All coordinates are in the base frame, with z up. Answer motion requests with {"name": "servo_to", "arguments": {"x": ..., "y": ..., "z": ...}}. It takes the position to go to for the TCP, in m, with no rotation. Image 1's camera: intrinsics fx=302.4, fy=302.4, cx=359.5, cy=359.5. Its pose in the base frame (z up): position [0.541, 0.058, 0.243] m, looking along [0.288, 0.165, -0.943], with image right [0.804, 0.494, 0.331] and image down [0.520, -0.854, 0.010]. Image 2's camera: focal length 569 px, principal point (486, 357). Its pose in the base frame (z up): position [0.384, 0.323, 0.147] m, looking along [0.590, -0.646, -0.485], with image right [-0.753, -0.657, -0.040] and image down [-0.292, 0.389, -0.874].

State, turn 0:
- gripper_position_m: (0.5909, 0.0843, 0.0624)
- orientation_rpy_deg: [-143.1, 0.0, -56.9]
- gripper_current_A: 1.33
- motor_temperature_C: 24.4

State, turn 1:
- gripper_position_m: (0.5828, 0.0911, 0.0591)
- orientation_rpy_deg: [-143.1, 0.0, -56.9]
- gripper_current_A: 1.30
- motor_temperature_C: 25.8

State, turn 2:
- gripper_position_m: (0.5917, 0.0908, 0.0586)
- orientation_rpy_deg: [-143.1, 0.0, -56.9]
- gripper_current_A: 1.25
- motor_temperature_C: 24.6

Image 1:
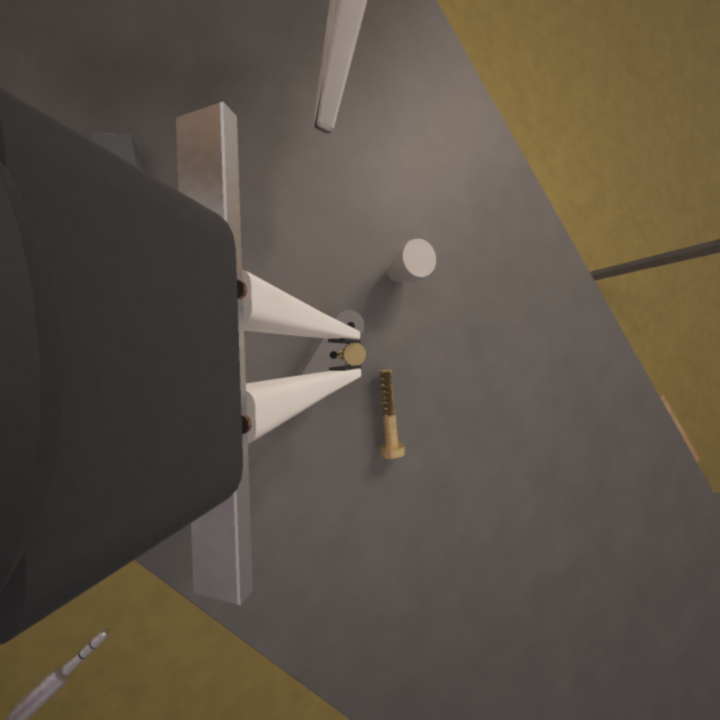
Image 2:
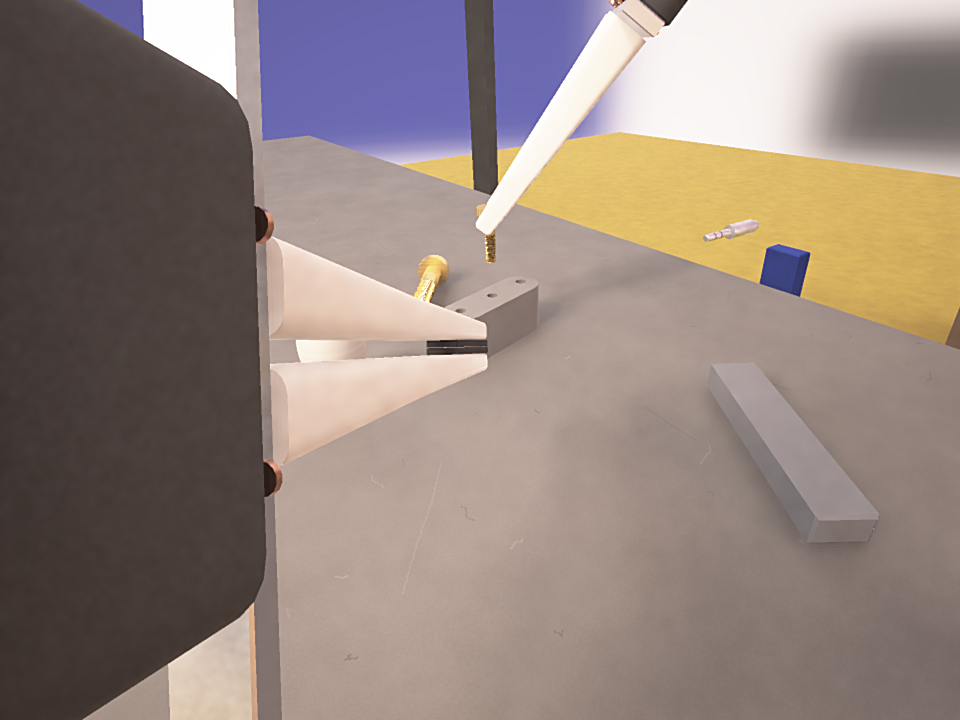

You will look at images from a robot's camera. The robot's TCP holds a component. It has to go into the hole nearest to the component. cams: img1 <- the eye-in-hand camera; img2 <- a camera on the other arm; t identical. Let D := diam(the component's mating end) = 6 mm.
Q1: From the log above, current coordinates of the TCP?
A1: (0.5917, 0.0908, 0.0586)
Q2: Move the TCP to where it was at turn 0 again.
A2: {"name": "servo_to", "arguments": {"x": 0.5909, "y": 0.0843, "z": 0.0624}}
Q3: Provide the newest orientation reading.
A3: [-143.1, 0.0, -56.9]
